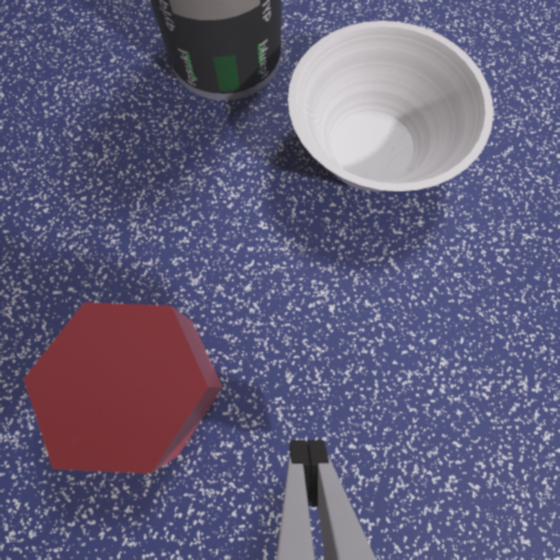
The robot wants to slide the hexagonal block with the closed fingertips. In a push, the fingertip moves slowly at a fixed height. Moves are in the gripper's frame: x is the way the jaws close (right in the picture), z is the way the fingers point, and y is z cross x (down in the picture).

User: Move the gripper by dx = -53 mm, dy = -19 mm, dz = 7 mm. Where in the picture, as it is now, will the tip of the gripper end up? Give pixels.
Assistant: (169, 402)

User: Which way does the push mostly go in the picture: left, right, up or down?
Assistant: left

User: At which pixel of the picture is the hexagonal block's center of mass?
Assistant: (133, 383)

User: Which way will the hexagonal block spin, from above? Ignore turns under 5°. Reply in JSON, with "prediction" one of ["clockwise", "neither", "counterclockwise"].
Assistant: {"prediction": "neither"}

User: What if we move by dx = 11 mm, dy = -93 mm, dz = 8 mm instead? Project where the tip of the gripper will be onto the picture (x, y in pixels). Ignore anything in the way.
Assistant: (335, 209)

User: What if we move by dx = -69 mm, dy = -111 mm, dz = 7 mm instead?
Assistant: (118, 163)
